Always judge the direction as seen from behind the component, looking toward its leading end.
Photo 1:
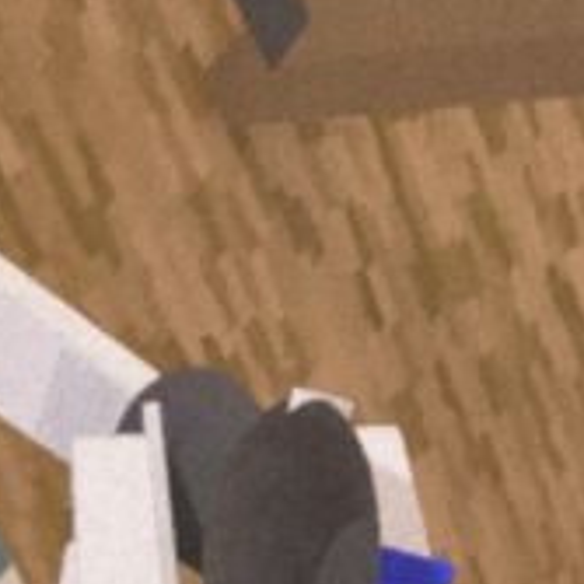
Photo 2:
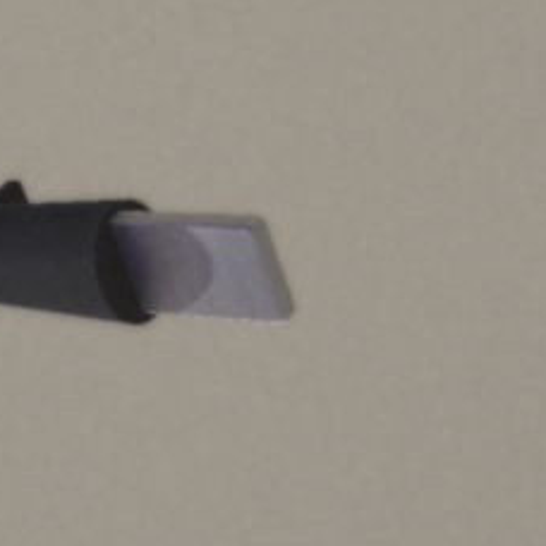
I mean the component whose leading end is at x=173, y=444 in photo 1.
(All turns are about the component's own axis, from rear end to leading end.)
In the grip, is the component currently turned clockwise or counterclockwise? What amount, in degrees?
Clockwise, 17.1°

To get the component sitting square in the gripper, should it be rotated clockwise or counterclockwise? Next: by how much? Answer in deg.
Counterclockwise, 17.1°
